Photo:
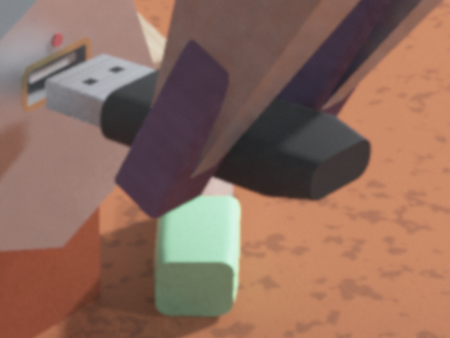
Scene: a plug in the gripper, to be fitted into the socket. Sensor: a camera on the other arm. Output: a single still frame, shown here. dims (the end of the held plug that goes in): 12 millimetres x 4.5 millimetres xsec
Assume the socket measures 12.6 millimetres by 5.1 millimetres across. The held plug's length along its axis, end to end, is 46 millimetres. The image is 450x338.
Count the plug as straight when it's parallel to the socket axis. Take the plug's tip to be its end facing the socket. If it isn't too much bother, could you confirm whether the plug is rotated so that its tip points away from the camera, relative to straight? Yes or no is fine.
Yes
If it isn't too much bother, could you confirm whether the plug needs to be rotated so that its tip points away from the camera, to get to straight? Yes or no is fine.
No
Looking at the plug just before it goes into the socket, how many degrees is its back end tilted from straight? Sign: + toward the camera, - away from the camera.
+2°
